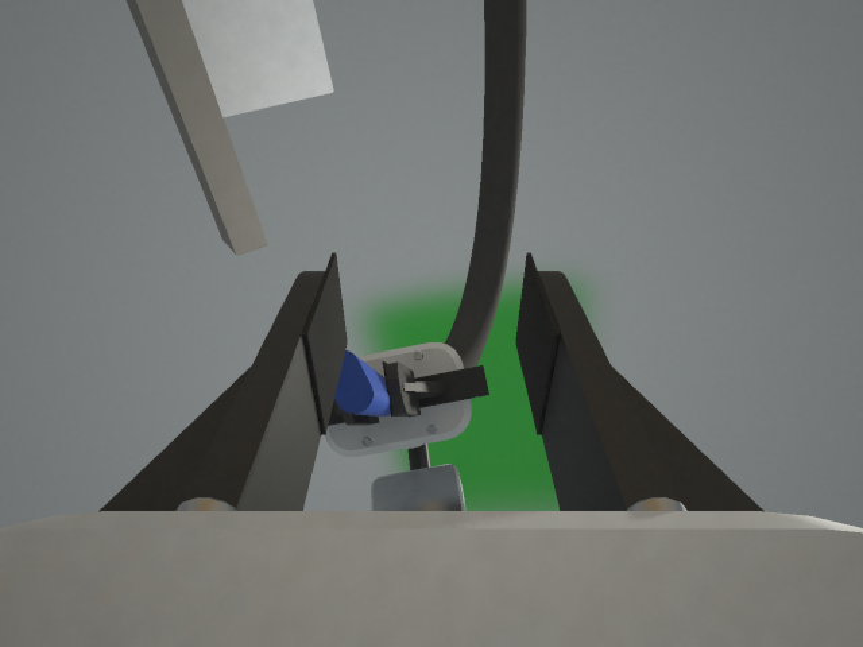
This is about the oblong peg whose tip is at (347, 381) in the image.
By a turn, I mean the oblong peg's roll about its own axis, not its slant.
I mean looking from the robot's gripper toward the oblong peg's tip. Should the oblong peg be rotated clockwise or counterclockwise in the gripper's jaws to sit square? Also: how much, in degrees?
counterclockwise, 18°
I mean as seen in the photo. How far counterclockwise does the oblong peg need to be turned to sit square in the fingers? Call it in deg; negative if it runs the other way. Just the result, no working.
-18
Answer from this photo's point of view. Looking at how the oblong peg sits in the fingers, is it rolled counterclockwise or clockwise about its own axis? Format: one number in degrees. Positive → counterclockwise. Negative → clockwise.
18
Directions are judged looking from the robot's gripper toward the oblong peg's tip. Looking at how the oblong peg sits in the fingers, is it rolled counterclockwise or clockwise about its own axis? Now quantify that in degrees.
clockwise, 18°
